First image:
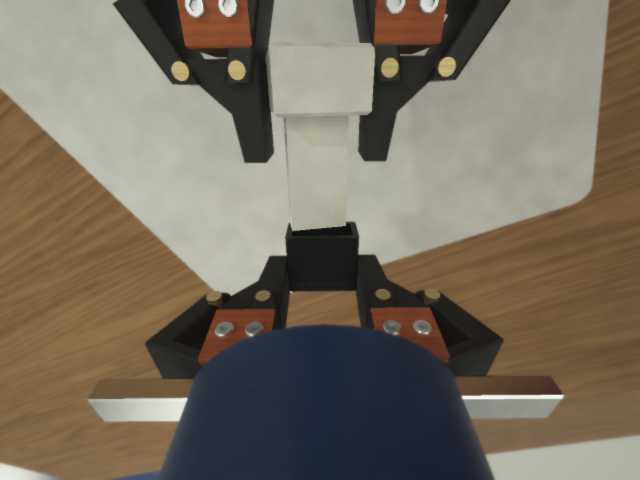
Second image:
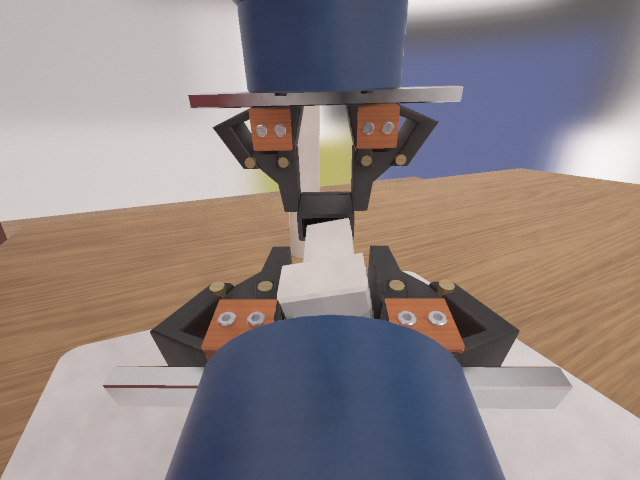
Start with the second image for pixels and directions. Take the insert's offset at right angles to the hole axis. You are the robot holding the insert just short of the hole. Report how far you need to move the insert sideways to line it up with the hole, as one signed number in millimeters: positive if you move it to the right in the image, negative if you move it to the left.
-2 mm
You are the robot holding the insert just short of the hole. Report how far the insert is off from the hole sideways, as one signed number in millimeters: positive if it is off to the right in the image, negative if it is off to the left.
+2 mm
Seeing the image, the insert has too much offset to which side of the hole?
The right
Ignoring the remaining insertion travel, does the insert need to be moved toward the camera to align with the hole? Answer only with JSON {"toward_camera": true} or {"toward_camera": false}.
{"toward_camera": false}
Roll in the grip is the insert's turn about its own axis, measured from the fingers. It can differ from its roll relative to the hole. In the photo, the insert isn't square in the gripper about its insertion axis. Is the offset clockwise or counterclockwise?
Counterclockwise
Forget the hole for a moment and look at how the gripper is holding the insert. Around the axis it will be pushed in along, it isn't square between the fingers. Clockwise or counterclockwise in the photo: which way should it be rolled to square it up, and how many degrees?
clockwise, 11.2 degrees
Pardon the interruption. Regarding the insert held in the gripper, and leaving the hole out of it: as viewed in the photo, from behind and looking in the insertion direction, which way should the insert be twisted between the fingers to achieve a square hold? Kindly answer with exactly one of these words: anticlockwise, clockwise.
clockwise
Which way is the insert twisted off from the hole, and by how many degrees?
Counterclockwise, 11.2°
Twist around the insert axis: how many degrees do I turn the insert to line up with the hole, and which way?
11.2°, clockwise
